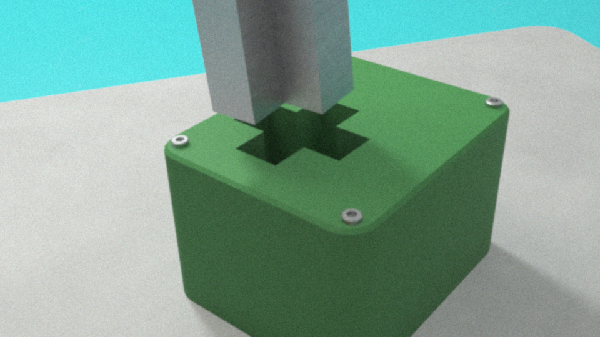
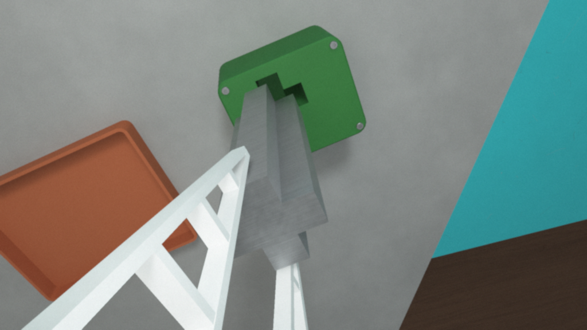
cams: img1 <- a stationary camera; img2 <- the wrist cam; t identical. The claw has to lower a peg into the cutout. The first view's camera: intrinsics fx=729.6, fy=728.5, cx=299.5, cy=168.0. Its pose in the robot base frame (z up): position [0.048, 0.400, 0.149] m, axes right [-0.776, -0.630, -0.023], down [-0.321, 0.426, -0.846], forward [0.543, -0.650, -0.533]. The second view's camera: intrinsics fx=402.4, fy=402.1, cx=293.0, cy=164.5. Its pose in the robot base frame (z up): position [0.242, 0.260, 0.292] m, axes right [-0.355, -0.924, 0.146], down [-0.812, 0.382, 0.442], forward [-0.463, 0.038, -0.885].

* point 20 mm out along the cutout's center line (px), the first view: [298, 61]
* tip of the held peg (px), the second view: [268, 116]
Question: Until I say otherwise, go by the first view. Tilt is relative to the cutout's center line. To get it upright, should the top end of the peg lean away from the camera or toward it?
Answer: away
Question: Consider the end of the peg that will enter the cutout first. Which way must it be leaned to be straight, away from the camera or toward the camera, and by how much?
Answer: Toward the camera, 2°
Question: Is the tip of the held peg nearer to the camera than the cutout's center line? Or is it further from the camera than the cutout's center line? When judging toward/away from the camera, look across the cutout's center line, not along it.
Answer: nearer
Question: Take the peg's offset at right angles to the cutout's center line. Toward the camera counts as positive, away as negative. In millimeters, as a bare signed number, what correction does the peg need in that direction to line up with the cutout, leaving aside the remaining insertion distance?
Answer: -5.1
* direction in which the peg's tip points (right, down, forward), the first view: [0.10, 0.82, 0.56]
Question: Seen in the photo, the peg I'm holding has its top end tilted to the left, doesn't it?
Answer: Yes
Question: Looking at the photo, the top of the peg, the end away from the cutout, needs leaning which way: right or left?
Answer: right
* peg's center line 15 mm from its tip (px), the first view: [273, 31]
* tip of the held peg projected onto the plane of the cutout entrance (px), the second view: [266, 107]
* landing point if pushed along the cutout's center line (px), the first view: [282, 138]
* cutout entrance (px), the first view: [300, 128]
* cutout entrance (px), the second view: [277, 103]
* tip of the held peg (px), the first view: [279, 85]
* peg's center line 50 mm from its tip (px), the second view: [269, 151]
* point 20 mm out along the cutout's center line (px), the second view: [281, 114]
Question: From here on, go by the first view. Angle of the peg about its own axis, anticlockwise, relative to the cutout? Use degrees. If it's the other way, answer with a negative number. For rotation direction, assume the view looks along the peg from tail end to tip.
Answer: +2
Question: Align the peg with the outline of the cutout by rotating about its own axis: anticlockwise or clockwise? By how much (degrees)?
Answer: clockwise, 2°
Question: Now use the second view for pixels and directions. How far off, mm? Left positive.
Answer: 7.1 mm
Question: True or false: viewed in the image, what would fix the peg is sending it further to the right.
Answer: True
